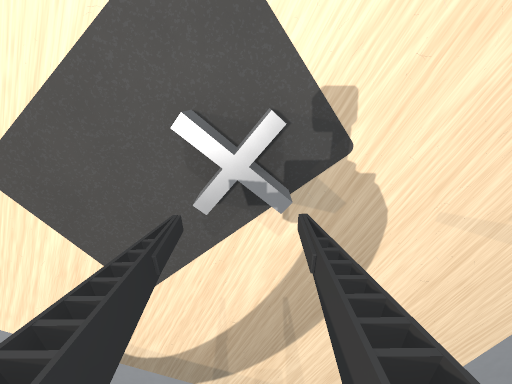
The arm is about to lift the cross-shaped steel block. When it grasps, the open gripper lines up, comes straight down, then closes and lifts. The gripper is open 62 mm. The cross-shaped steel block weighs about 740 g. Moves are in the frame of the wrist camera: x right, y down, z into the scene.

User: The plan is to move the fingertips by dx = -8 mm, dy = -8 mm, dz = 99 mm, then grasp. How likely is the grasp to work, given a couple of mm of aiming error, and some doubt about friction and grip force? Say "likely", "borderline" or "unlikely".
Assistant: unlikely

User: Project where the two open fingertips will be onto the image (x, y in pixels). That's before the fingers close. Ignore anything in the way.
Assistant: (207, 200) and (270, 199)

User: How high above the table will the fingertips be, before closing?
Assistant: 12 mm

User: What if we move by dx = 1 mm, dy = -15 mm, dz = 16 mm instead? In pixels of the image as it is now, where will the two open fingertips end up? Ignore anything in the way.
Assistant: (193, 195) and (294, 193)

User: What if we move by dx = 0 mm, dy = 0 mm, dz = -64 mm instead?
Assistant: (96, 259) and (347, 256)

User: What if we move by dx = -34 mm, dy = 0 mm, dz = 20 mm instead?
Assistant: (139, 218) and (237, 217)

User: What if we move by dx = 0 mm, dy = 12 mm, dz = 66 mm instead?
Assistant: (208, 225) and (282, 225)

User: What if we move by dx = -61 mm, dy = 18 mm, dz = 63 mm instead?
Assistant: (133, 234) and (208, 233)

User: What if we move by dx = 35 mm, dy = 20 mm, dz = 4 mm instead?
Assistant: (247, 256) and (358, 255)

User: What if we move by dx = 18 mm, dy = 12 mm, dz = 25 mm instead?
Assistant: (222, 236) and (317, 235)

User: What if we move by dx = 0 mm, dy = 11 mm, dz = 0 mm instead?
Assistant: (182, 242) and (297, 241)
